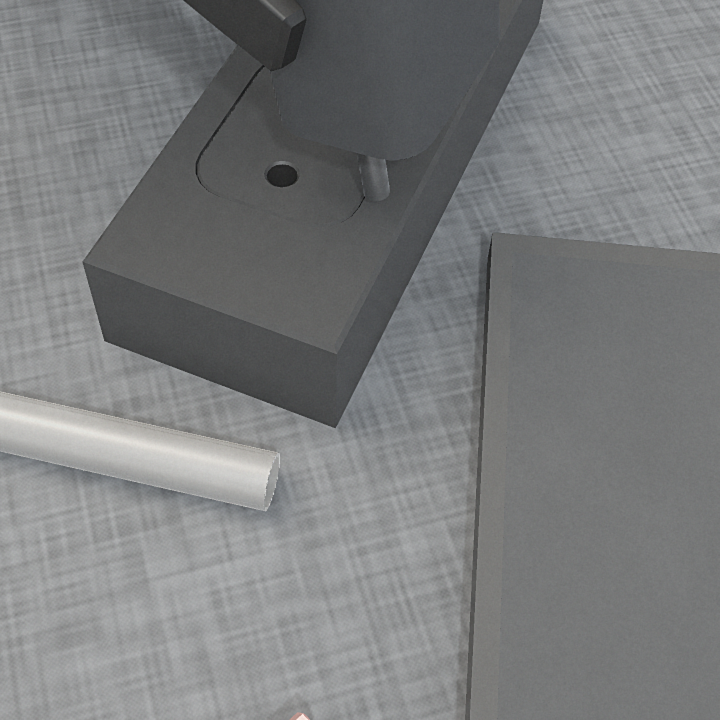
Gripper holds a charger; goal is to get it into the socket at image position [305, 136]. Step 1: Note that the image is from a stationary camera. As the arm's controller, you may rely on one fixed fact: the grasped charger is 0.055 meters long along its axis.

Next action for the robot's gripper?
Tilt the charger's upper end 8.9 degrees right and 3.1 degrees to the near side, pivoting on its tip. Turn it 5.0 degrees counterclockwise, as seen from its upper end. Shift the charger 16.7 mm left and 6.3 mm to the far side. Then slide it straight in.

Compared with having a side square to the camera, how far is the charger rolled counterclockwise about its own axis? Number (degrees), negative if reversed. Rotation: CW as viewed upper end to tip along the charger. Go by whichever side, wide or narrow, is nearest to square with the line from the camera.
-31.9

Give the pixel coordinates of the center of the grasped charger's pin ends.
(403, 156)

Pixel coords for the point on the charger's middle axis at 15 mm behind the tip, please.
(393, 86)

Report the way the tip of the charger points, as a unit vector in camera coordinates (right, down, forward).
[0.12, 0.60, 0.79]

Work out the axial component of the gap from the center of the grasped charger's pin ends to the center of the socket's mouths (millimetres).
2.6

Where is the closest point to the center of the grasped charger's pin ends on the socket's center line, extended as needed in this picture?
(305, 125)

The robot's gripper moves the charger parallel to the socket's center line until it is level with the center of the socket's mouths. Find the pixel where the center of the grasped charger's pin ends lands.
(402, 166)

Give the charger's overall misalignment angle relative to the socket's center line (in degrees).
9.4
